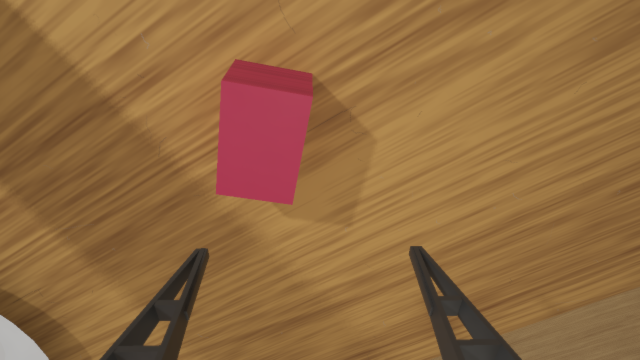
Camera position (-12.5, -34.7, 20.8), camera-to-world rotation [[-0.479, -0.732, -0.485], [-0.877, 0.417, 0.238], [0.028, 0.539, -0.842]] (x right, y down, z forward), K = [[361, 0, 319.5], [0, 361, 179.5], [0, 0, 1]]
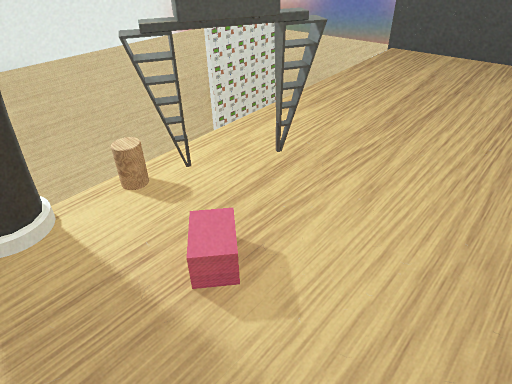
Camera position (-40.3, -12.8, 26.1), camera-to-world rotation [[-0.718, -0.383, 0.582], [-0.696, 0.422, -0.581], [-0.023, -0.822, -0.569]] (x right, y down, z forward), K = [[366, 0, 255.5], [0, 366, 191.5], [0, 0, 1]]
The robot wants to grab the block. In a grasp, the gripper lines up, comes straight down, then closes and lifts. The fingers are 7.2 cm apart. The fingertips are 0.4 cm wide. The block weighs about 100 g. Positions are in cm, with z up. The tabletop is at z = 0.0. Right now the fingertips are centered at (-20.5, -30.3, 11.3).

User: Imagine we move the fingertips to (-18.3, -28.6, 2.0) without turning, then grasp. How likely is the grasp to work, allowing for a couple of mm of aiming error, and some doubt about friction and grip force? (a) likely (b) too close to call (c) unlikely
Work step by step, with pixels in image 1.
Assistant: Open fingertips: (198, 120) and (328, 120)
Their height above the table: 2.0 cm
Way in: clear.
The fingers overlap it by 1.9 cm from their tips.
Width at the pads: 4.4 cm
Once gripped, the pads press on it about 10° from head-on.
Weight: about 100 g
Center of mass: (264, 133), 0.8 cm horizontally from the middle of where it's gripped
The pads can hold that.
Answer: a

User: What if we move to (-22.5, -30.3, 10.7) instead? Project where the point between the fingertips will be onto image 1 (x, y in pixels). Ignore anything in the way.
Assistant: (334, 273)

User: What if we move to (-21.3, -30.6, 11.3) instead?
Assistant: (327, 262)

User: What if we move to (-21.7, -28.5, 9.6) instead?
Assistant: (286, 256)

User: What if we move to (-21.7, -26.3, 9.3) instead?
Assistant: (245, 270)
